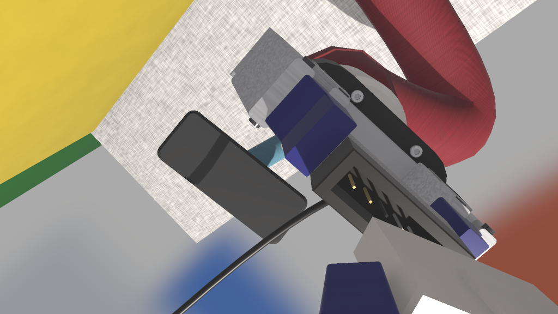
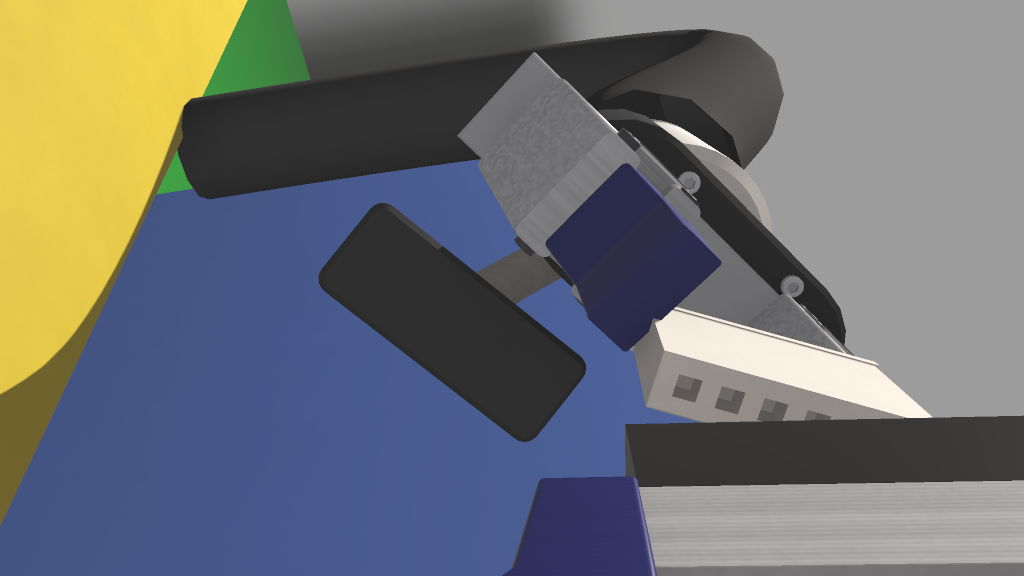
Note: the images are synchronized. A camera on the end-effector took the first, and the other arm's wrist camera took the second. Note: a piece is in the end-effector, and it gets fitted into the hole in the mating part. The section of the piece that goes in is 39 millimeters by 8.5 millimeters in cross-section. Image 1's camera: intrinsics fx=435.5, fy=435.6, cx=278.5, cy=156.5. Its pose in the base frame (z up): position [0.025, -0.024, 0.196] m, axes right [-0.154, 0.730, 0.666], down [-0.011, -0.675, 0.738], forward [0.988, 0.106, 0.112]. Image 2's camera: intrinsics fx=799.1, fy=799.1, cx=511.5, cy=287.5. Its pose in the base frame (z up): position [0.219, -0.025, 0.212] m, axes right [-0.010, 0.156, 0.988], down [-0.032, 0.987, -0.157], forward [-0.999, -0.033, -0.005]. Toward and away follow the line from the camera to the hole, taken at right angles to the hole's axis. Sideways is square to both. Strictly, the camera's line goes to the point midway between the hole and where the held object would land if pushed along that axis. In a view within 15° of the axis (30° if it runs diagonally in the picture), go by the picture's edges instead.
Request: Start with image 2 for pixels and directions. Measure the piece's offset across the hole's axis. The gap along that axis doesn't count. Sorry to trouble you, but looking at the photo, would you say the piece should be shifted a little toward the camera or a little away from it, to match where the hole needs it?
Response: toward
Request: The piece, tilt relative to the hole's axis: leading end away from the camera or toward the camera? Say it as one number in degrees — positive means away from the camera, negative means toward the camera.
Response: -5
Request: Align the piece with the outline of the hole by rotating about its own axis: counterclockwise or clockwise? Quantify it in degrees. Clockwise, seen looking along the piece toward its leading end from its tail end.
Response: 17° clockwise
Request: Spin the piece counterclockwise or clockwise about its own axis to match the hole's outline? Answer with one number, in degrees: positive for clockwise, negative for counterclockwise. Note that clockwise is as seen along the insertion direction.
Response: 17
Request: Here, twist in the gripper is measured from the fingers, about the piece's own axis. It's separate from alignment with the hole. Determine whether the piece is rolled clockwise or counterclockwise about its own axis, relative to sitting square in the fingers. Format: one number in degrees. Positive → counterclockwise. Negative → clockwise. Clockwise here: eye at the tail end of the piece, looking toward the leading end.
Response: -29
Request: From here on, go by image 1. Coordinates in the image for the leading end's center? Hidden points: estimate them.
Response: (444, 268)
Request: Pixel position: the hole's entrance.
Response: (395, 225)
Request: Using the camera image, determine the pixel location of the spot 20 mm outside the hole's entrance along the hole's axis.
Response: (416, 265)
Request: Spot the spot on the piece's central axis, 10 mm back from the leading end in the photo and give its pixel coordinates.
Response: (467, 294)
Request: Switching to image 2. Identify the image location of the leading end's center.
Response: (794, 418)
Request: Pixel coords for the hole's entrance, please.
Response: (843, 483)
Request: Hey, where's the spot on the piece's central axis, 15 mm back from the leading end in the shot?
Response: (768, 381)
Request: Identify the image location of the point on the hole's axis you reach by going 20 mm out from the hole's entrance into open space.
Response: (788, 402)
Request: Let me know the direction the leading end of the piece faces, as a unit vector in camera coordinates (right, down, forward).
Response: [-0.08, 0.22, -0.97]
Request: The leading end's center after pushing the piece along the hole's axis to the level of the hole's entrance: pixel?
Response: (860, 520)
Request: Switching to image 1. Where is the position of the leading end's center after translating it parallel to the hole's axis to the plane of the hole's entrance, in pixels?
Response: (413, 219)
